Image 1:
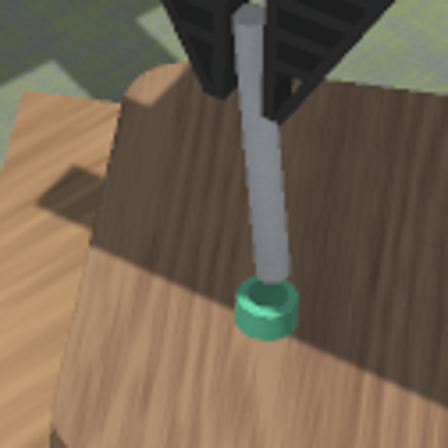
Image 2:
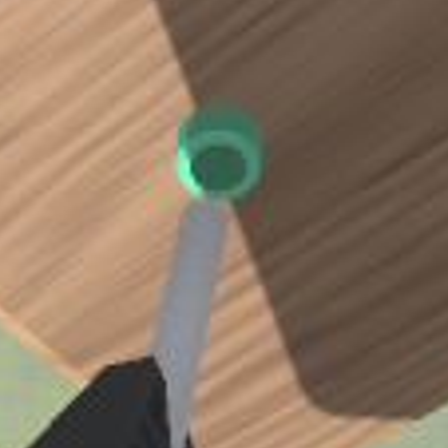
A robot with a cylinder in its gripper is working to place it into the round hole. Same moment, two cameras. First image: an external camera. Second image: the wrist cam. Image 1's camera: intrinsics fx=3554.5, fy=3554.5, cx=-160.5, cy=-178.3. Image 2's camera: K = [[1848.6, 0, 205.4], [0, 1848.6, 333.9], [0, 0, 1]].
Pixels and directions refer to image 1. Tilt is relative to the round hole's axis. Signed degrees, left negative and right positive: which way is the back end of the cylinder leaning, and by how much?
-8°
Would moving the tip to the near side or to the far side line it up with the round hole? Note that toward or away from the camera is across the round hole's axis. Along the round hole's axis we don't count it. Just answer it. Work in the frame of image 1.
Far side
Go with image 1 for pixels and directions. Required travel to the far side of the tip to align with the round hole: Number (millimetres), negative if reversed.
+2.2
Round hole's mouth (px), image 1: [267, 293]
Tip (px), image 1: [273, 271]
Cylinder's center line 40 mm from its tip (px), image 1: [253, 48]
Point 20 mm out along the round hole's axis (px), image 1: [278, 185]
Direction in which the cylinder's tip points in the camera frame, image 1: [0.14, 0.81, 0.57]
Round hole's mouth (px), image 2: [218, 168]
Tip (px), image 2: [205, 219]
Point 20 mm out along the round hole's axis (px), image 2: [217, 294]
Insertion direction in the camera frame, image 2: [0.01, -0.66, 0.75]
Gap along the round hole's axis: 6.2 mm
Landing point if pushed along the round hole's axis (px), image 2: [206, 182]
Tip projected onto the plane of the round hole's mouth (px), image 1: [270, 304]
